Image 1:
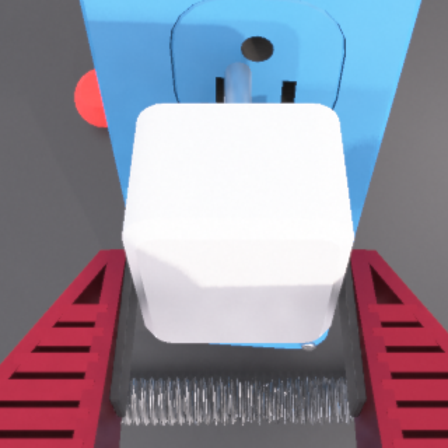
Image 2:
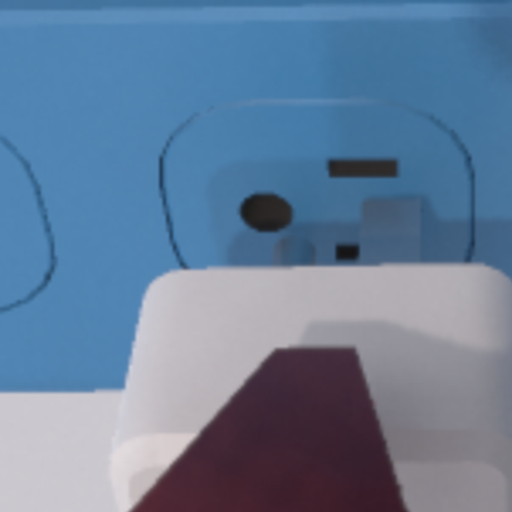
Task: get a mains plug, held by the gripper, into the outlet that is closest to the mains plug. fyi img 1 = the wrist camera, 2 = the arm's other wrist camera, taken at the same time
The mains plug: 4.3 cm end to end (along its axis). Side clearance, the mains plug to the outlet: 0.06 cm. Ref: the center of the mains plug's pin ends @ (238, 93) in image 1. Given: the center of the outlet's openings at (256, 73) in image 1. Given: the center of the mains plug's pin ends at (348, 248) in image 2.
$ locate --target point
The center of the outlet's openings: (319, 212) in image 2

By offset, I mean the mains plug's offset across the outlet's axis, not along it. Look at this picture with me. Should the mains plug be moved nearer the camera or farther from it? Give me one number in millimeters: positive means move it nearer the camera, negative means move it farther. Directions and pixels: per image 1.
+3.2 mm
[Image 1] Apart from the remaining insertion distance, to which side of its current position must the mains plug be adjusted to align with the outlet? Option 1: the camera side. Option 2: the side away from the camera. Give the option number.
1
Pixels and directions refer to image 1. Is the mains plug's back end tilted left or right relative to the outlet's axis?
right
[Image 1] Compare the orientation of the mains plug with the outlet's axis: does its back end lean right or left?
right
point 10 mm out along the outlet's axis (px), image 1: (253, 112)
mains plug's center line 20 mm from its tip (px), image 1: (238, 176)
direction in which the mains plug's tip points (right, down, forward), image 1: [0.00, -0.80, 0.60]
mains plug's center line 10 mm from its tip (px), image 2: (343, 310)
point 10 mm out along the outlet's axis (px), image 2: (314, 277)
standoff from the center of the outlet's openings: 2.4 mm
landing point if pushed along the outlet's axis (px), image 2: (349, 233)
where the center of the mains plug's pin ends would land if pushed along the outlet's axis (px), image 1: (238, 84)
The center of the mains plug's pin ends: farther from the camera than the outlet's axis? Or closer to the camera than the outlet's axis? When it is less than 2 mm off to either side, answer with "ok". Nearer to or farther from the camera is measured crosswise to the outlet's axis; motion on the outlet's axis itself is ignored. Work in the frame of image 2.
farther
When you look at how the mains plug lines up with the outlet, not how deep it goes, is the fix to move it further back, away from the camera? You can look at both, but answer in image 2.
No
